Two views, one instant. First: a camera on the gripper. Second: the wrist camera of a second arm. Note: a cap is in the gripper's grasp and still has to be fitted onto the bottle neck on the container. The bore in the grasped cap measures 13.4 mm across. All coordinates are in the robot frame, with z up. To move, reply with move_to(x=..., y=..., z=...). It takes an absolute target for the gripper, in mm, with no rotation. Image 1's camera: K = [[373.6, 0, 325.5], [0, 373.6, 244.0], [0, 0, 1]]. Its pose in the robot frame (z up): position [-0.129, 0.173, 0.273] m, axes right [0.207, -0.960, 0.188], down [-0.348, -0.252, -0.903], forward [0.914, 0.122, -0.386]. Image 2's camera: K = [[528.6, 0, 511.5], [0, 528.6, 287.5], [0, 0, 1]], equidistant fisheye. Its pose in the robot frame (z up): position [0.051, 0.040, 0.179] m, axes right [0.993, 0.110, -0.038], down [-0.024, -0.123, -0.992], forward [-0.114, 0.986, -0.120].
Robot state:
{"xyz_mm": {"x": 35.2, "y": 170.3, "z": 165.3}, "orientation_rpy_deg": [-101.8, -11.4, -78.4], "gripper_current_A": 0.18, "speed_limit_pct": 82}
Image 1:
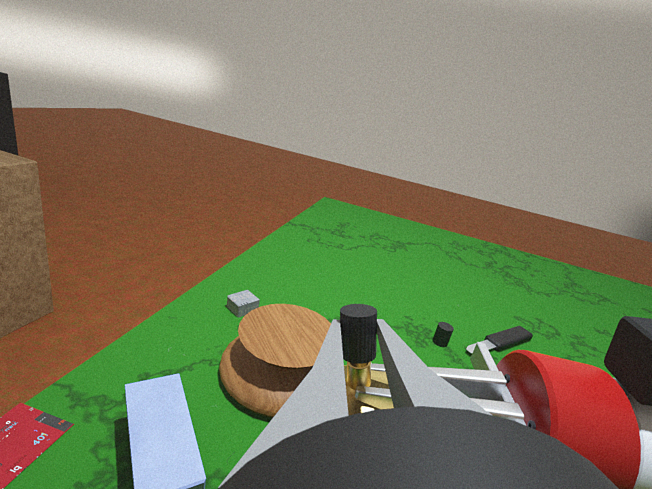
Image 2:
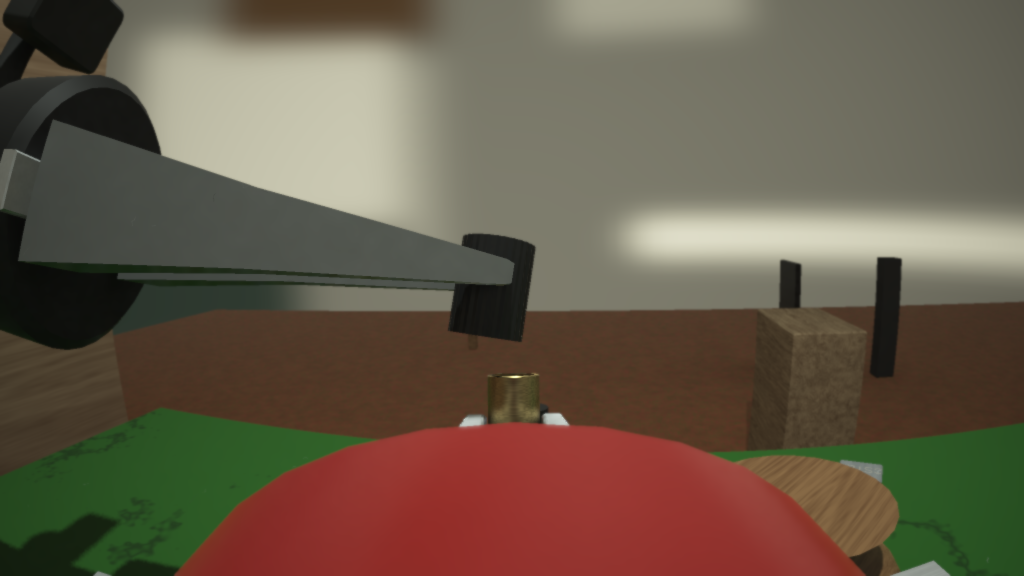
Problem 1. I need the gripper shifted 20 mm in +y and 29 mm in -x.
move_to(x=6.2, y=190.3, z=165.3)

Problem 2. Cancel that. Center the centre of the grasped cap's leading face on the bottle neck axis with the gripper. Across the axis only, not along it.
move_to(x=42.2, y=170.7, z=165.2)
